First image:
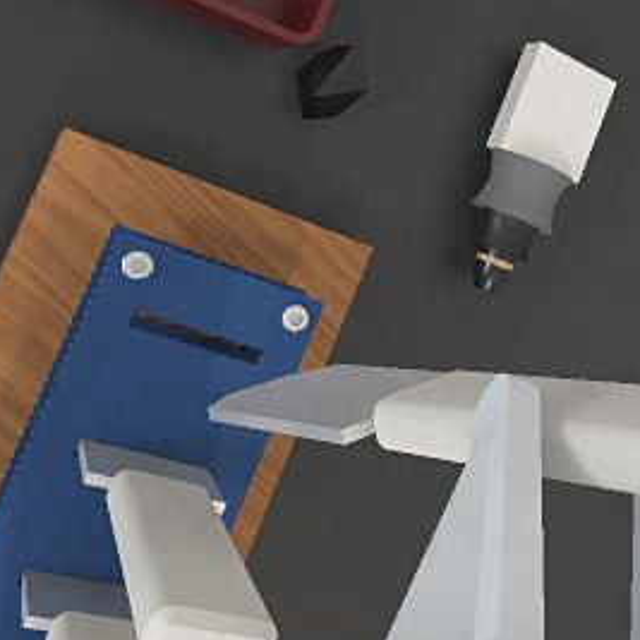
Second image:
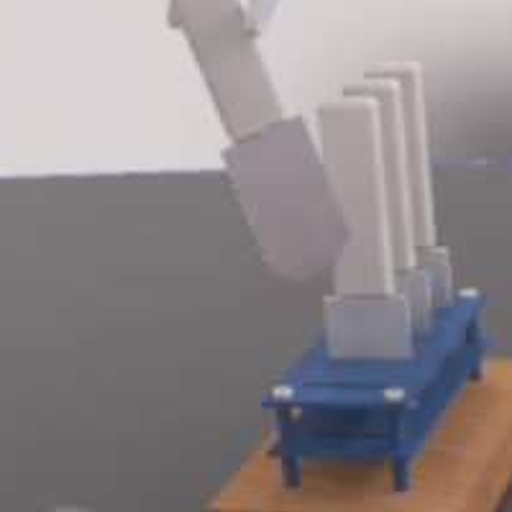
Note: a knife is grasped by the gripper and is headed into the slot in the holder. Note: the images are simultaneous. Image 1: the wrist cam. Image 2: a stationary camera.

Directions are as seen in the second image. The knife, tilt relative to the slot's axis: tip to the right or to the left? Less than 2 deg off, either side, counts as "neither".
Right

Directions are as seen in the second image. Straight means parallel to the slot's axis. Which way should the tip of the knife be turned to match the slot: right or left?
Left

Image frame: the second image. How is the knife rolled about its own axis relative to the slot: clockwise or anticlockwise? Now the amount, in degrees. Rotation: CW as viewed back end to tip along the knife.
31.4 deg anticlockwise

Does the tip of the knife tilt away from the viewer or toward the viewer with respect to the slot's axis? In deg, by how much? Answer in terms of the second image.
9.9 deg away

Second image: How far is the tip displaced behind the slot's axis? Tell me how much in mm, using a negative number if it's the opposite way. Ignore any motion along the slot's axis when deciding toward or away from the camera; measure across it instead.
2.0

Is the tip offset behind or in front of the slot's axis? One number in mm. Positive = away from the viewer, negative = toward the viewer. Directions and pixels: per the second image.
2.0
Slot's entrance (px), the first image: (198, 339)
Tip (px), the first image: (258, 388)
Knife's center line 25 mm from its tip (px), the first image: (327, 396)
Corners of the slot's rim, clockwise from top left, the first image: (135, 311), (263, 351), (257, 365), (129, 326)
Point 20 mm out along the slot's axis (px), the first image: (213, 358)
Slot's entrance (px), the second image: (347, 385)
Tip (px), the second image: (318, 272)
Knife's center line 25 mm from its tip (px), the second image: (290, 205)
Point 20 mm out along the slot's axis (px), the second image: (341, 325)
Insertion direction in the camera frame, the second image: [0.14, 0.96, 0.25]
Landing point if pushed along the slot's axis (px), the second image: (329, 384)
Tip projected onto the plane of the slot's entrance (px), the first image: (223, 348)
